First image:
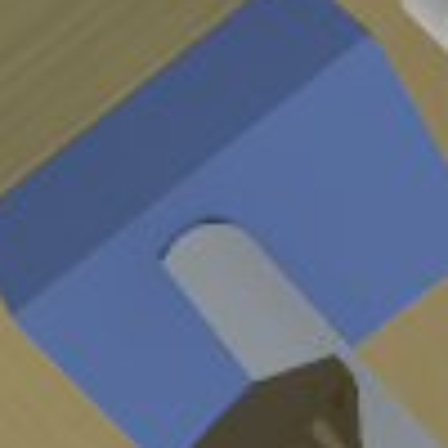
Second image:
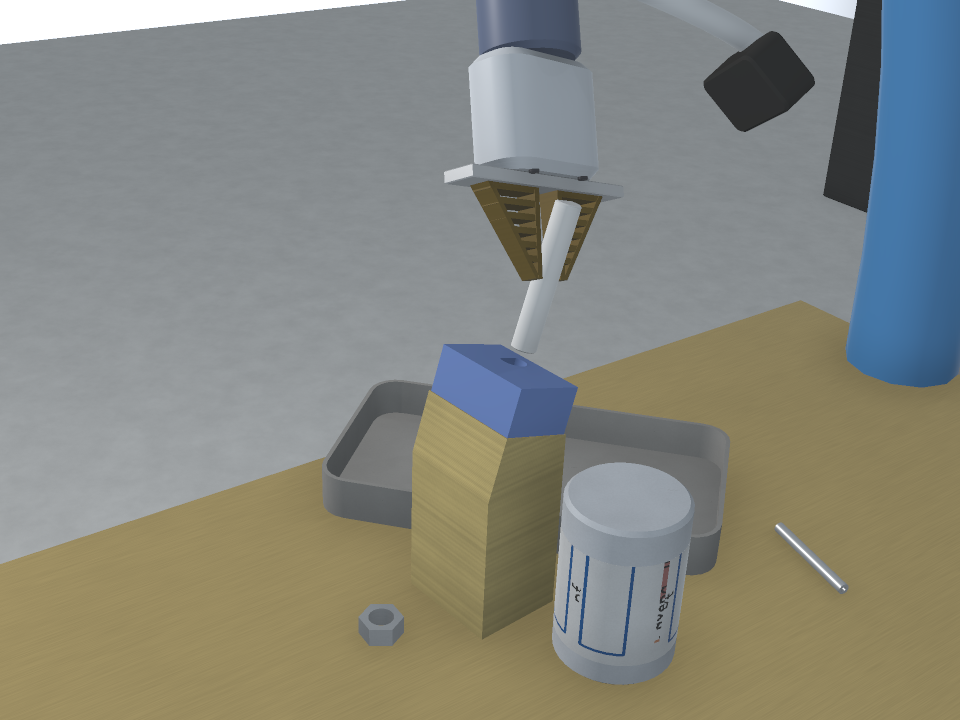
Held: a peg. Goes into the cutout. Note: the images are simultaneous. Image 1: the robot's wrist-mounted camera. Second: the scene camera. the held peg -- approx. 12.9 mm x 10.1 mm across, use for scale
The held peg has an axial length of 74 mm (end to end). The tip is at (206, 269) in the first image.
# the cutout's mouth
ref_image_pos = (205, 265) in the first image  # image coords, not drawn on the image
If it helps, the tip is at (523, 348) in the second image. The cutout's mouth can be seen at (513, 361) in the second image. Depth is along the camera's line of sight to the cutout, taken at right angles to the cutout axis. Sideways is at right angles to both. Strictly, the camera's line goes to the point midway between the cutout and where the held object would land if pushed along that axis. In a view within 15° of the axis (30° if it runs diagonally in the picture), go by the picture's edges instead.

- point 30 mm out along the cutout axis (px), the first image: (302, 396)
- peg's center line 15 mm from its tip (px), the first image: (258, 331)
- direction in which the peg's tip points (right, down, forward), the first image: [-0.42, -0.54, 0.72]
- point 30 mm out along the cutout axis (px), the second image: (530, 302)
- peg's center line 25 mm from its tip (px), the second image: (538, 300)
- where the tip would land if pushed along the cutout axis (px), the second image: (519, 361)
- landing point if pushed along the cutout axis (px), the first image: (188, 244)
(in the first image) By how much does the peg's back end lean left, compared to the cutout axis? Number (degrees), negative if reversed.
-2
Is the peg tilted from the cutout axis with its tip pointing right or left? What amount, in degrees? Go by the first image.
2 degrees left
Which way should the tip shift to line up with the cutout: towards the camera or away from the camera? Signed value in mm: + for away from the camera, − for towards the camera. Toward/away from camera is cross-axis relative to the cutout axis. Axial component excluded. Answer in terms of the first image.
4.2
